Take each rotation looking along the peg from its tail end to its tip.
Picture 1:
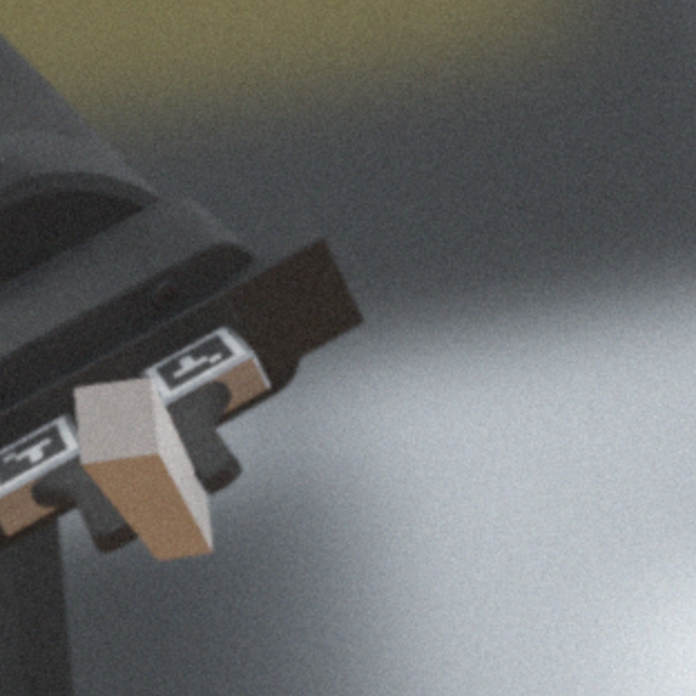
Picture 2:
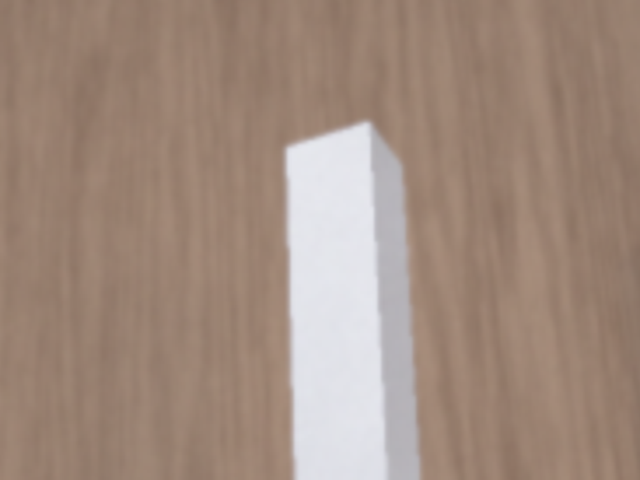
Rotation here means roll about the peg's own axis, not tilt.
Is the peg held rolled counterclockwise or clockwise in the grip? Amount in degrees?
22° counterclockwise
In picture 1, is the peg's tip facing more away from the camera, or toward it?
Toward
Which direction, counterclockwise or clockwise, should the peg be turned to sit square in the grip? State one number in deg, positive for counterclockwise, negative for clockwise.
-22
